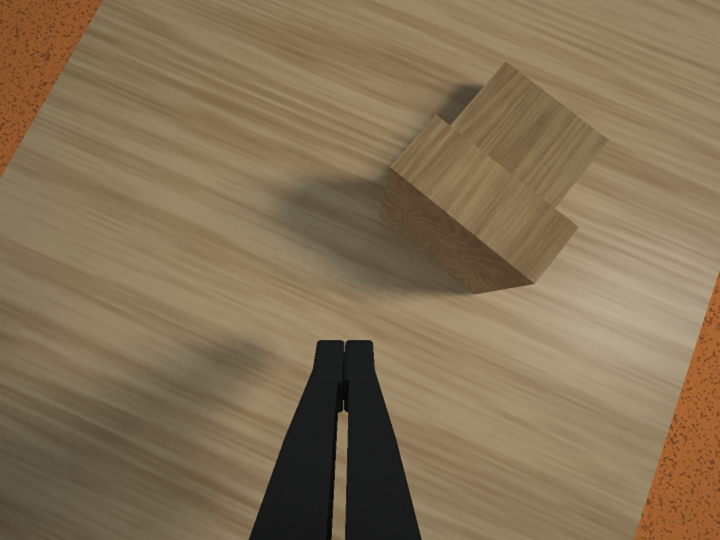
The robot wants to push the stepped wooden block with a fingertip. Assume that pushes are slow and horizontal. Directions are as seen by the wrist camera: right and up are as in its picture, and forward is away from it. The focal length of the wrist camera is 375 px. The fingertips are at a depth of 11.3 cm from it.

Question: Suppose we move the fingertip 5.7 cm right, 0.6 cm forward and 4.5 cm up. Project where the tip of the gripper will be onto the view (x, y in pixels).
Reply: (524, 211)

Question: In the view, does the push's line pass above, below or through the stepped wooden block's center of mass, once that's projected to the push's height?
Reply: Below it

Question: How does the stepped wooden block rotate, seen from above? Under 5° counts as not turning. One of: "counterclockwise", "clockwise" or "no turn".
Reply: counterclockwise
